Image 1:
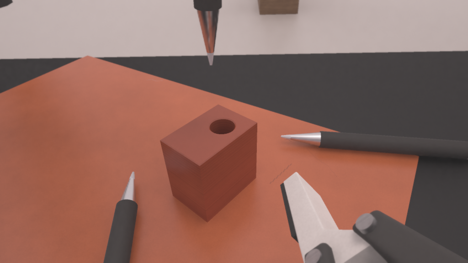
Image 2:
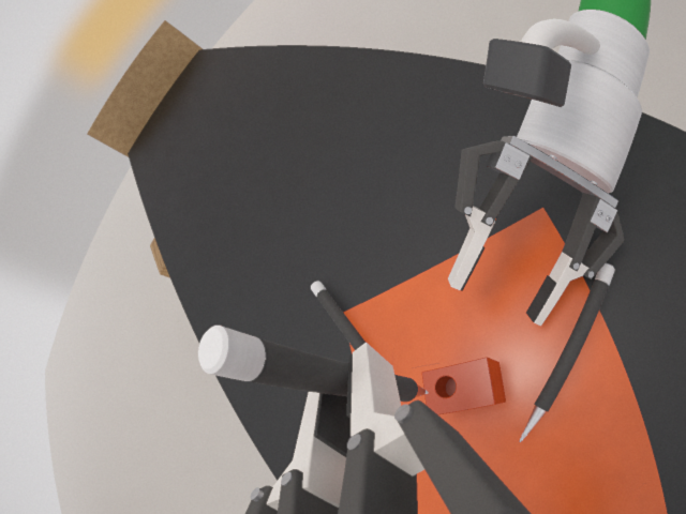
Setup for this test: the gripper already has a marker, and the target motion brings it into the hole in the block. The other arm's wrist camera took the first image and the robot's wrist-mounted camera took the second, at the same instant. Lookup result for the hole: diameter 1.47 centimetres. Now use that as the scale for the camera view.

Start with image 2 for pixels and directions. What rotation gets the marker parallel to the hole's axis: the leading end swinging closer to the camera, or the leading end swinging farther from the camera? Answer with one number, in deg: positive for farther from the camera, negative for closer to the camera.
0.1
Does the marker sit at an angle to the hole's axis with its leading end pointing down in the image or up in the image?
down
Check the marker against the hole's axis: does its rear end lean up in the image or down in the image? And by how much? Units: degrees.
2.6° up
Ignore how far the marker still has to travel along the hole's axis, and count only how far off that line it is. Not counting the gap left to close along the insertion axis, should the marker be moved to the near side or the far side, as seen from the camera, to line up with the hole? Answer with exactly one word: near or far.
far
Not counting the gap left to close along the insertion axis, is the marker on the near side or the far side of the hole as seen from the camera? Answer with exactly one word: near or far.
near
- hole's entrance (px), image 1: (222, 125)
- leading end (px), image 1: (211, 64)
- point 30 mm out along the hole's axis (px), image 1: (219, 79)
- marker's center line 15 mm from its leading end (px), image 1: (209, 36)
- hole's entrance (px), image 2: (445, 386)
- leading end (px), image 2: (427, 392)
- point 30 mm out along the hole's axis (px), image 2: (429, 386)
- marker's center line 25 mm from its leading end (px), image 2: (409, 390)
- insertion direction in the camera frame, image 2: [0.56, 0.34, 0.75]
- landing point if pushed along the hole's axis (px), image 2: (447, 392)
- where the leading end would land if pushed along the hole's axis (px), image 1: (215, 123)
